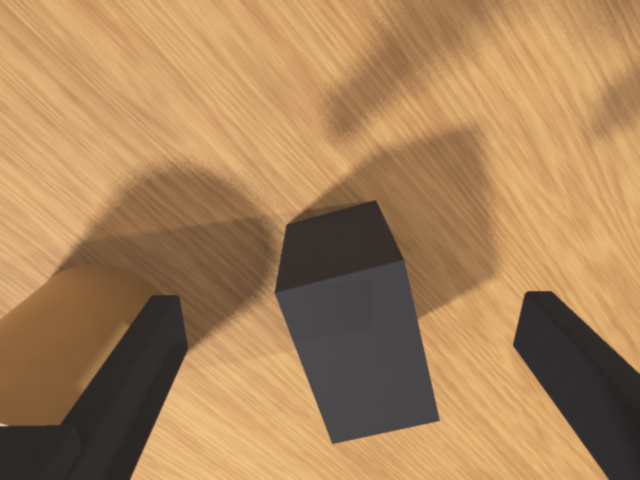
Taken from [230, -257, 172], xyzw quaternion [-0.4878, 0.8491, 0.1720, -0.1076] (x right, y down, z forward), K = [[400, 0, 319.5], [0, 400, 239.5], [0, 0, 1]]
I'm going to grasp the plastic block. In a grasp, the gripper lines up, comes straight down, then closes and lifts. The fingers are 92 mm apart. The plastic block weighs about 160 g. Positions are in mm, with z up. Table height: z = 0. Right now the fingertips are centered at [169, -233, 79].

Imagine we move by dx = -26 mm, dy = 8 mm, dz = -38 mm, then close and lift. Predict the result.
It's held firmly, and lifts cleanly.
